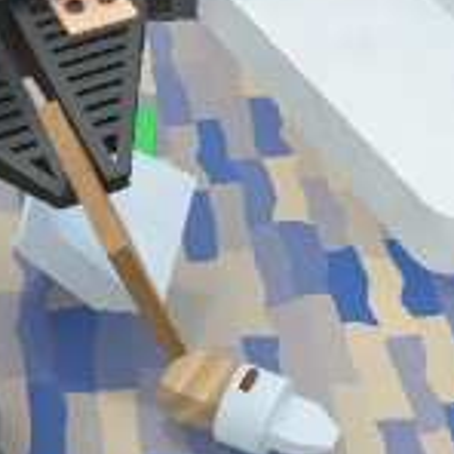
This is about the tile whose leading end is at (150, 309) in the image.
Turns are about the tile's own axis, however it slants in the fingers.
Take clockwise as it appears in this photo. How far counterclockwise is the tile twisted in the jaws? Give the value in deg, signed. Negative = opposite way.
+18
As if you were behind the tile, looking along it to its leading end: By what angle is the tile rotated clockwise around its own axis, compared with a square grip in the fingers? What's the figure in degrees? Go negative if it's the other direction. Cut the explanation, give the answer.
+18
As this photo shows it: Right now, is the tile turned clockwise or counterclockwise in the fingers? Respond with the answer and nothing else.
Counterclockwise
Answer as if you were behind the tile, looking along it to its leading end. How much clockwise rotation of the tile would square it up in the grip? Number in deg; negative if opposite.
-18
